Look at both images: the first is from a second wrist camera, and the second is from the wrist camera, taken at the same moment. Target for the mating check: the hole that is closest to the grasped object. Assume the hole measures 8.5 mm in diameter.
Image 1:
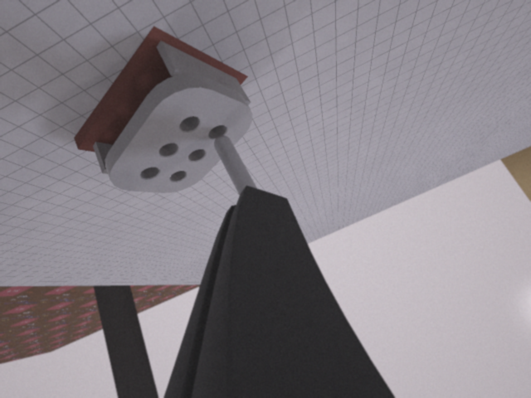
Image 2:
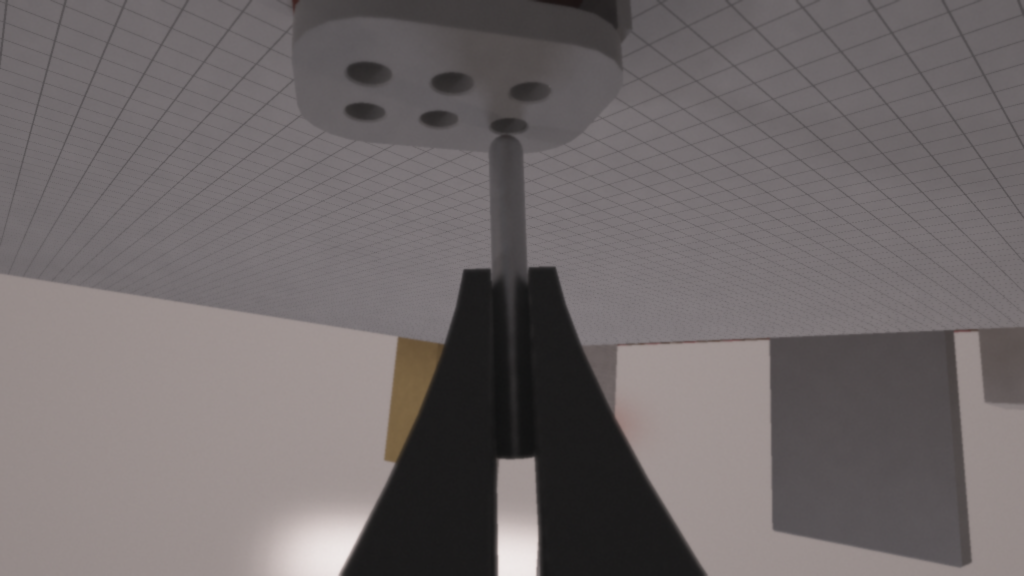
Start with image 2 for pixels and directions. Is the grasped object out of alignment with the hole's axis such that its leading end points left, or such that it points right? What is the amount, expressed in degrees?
0°
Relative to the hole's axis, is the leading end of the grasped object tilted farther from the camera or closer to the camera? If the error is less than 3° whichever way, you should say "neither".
neither
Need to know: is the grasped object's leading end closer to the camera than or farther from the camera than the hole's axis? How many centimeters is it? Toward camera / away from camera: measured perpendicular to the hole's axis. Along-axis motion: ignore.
0.01 cm farther
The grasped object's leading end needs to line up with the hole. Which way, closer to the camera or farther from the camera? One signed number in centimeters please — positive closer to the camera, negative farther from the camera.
0.01
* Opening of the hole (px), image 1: (218, 132)
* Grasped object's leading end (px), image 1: (219, 137)
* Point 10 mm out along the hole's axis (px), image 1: (227, 149)
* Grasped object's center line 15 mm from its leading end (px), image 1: (233, 164)
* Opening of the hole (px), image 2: (508, 127)
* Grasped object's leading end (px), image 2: (505, 136)
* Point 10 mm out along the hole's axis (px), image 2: (510, 168)
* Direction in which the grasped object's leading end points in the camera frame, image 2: [-0.03, -0.98, 0.17]
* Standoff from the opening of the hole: 0.22 cm
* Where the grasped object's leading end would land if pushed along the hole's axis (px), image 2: (505, 127)
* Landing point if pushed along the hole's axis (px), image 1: (217, 133)
